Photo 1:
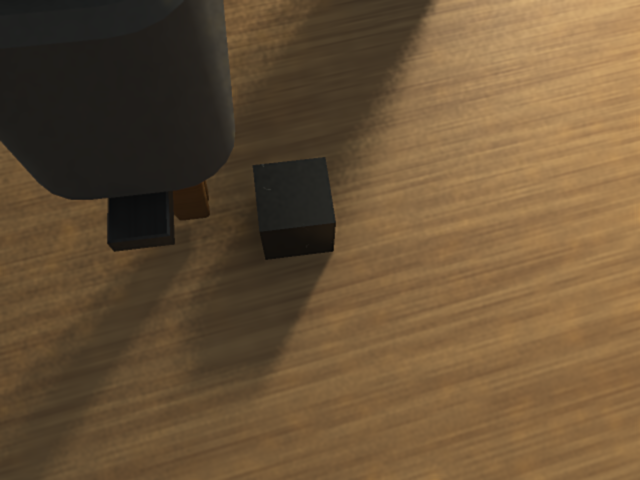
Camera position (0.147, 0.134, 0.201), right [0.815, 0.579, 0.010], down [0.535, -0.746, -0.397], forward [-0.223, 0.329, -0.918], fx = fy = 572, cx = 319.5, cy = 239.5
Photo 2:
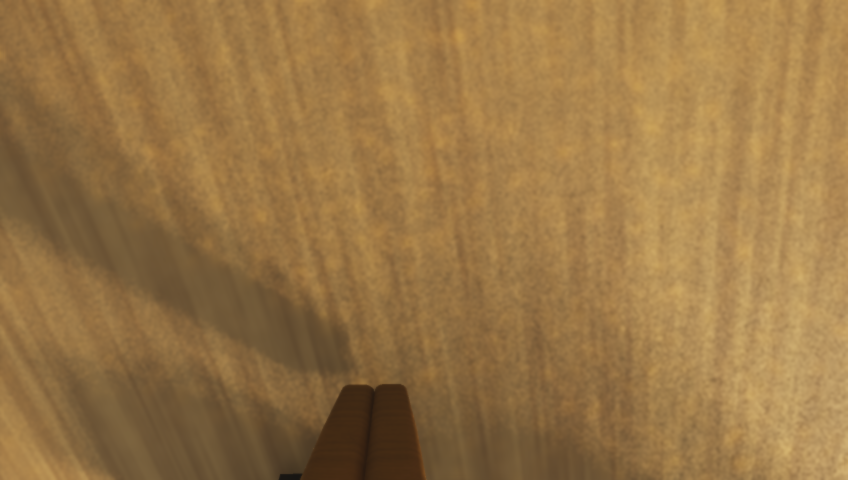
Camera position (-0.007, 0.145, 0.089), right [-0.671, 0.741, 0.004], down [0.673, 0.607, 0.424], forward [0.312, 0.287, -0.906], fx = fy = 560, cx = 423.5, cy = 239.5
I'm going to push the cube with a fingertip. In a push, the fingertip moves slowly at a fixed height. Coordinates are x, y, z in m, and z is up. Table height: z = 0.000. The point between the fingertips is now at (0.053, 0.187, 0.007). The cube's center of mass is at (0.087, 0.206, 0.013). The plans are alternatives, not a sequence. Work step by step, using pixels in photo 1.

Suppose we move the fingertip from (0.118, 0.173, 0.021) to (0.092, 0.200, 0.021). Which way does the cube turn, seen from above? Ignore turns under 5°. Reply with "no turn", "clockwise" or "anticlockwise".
Center of mass: (294, 209)
Path: (310, 324) to (296, 219)
The line of the push goes through the center of mass.
That leaves almost no lever to turn it.
Answer: no turn

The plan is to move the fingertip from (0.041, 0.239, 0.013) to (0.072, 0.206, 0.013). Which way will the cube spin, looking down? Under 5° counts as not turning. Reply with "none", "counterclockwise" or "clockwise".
Center of mass: (294, 209)
Path: (251, 90) to (262, 189)
Looking along the push, its line passes 0.011 m right of the center of mass.
Pushing on the right turns it counterclockwise.
Answer: counterclockwise

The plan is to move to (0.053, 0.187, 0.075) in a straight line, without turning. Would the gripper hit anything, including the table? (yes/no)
Path of the gripper's tip: (193, 206) to (144, 90)
Height above the table: 0.007 m to 0.075 m
Nothing is in the way.
Answer: no

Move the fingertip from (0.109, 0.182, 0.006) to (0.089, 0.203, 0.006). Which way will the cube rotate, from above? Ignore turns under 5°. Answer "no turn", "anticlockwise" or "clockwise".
Center of mass: (294, 209)
Path: (306, 300) to (296, 226)
The line of the push goes through the center of mass.
That leaves almost no lever to turn it.
Answer: no turn

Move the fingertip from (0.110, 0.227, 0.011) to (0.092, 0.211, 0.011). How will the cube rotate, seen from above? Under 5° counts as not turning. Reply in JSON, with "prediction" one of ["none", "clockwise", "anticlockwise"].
Center of mass: (294, 209)
Path: (377, 204) to (314, 211)
The line of the push goes through the center of mass.
That leaves almost no lever to turn it.
Answer: {"prediction": "none"}
